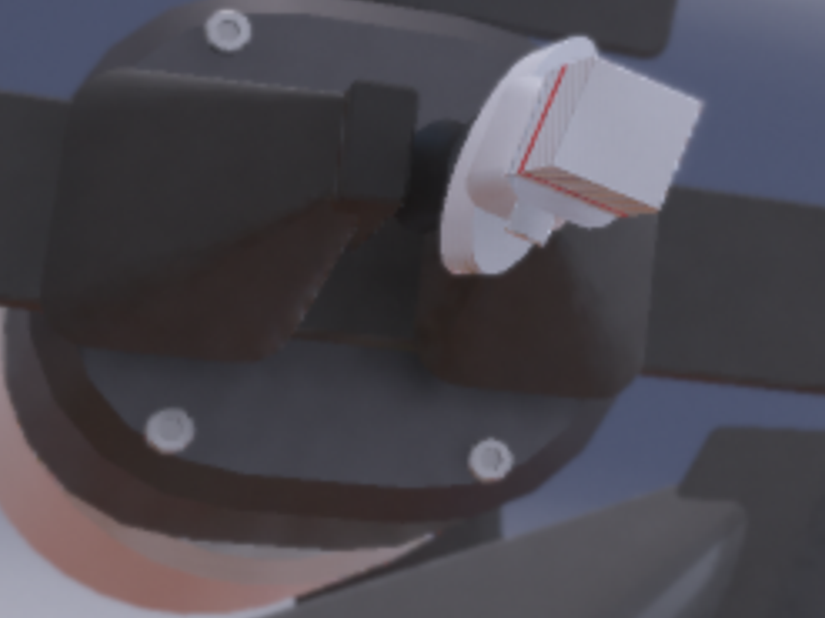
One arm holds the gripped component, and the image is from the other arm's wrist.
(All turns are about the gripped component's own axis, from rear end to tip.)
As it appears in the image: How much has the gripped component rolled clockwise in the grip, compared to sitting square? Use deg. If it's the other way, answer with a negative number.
+15
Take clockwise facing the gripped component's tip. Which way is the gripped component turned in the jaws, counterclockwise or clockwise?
Clockwise
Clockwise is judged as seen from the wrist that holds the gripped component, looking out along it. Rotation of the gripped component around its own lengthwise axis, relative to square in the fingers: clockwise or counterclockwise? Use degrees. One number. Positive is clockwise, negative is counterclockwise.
-15
